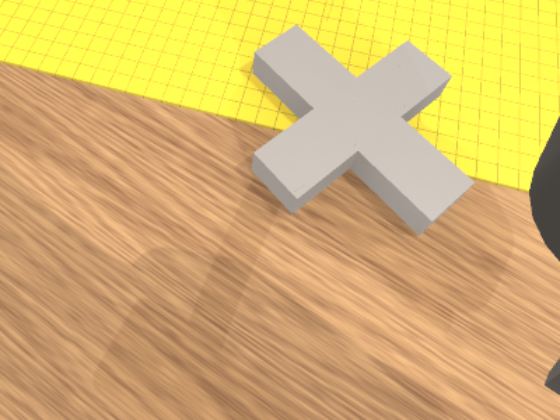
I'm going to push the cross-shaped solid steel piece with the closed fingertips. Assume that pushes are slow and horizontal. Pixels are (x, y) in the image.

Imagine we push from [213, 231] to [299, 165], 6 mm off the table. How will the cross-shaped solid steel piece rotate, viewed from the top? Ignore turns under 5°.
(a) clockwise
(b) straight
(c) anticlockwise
b
